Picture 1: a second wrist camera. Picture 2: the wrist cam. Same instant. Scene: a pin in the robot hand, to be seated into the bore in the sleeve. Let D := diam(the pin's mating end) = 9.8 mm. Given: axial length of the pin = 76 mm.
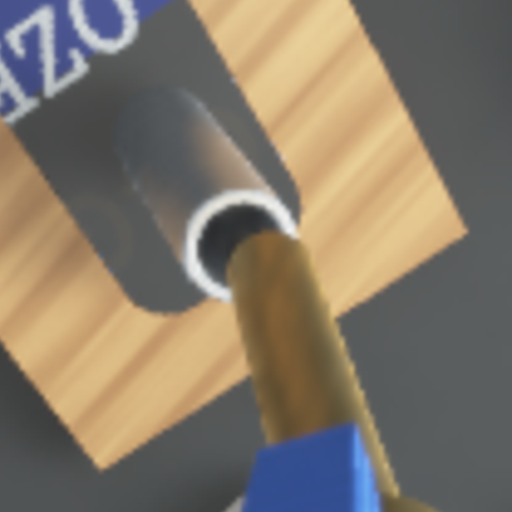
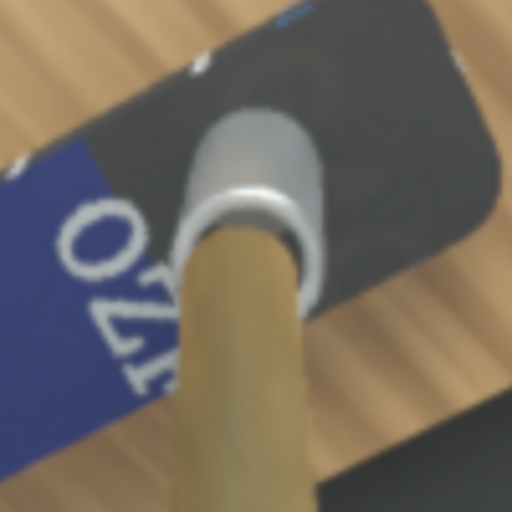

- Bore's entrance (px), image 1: (240, 248)
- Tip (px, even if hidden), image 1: (269, 268)
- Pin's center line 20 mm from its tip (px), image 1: (293, 348)
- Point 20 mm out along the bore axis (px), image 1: (287, 314)
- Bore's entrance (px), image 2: (248, 268)
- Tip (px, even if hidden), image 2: (238, 277)
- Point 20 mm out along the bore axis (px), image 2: (243, 324)
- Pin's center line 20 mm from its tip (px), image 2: (241, 373)
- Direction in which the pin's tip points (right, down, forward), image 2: [0.02, -0.55, 0.83]
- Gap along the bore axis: 0.0086 m
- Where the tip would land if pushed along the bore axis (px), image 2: (241, 255)
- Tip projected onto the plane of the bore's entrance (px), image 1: (250, 242)
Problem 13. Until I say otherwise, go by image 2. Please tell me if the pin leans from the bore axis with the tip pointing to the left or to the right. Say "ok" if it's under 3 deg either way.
ok
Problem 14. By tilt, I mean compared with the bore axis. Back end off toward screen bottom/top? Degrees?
Toward screen bottom, 8°
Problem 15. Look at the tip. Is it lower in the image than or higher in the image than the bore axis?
Higher
